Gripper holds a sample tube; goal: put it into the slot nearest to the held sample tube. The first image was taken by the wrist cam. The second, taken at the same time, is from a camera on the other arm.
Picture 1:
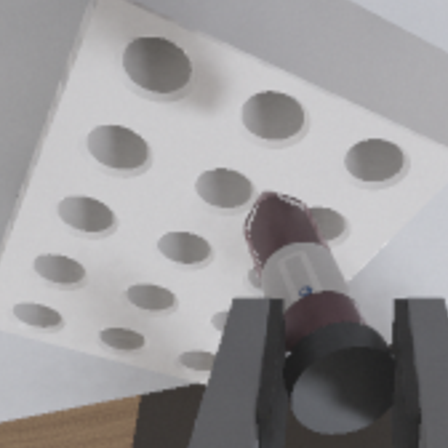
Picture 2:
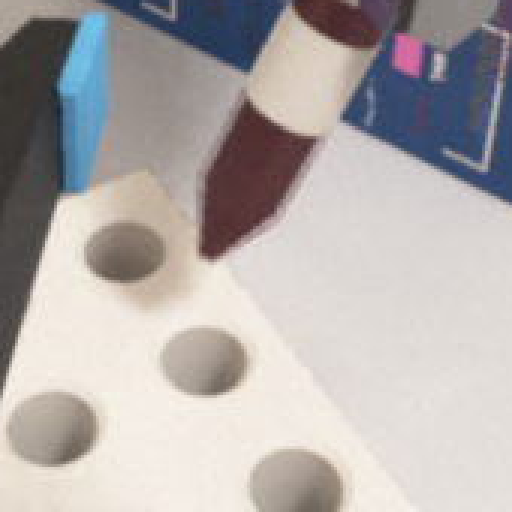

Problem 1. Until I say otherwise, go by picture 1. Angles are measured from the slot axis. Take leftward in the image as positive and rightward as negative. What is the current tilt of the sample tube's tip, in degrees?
13°
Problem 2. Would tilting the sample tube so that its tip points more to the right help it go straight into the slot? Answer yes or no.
yes
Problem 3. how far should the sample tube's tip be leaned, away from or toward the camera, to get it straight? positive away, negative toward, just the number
-21°
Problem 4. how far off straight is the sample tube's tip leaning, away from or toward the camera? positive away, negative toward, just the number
+21°
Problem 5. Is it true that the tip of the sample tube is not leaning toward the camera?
Yes
